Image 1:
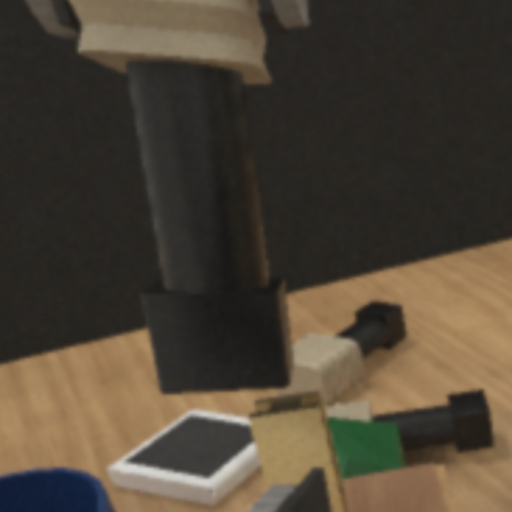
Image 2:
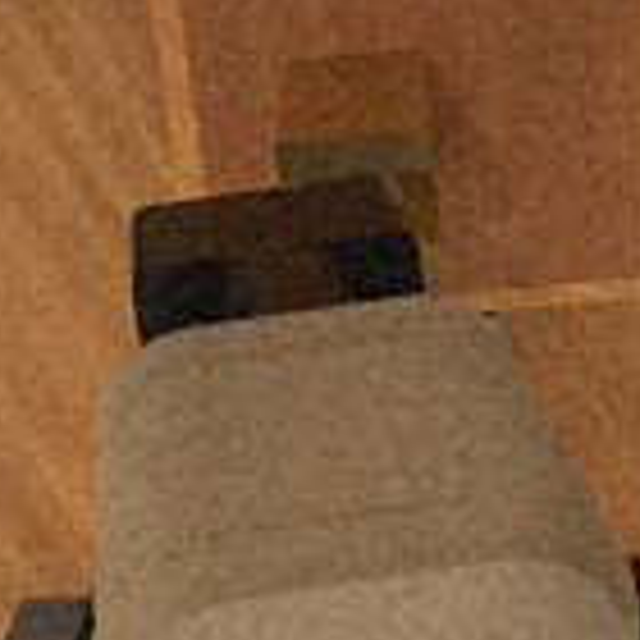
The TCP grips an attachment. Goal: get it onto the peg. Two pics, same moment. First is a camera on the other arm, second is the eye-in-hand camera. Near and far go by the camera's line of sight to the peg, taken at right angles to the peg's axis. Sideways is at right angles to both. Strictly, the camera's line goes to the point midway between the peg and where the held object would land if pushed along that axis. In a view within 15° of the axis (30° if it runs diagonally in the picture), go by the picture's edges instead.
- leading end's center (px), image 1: (232, 377)
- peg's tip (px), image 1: (286, 403)
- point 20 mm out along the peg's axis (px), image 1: (261, 307)
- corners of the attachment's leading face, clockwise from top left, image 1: (180, 366), (294, 362), (289, 388), (158, 395)
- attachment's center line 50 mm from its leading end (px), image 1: (189, 91)
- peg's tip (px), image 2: (360, 213)
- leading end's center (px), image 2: (276, 314)
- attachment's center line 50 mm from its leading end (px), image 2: (332, 568)
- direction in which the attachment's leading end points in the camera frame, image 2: [-0.11, -0.42, 0.90]
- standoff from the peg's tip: 0.83 cm
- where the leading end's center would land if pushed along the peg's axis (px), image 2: (281, 283)
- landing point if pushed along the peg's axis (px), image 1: (243, 417)
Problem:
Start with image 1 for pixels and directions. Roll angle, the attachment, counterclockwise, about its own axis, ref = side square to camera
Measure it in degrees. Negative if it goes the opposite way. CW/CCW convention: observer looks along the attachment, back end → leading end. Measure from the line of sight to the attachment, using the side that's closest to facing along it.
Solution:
-8
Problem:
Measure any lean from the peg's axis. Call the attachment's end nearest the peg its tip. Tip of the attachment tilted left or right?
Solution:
Left
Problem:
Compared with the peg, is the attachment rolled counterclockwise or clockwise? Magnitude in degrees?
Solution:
counterclockwise, 1°
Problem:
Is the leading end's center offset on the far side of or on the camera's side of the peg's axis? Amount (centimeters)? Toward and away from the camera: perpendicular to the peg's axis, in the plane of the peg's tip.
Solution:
camera's side, 0.44 cm
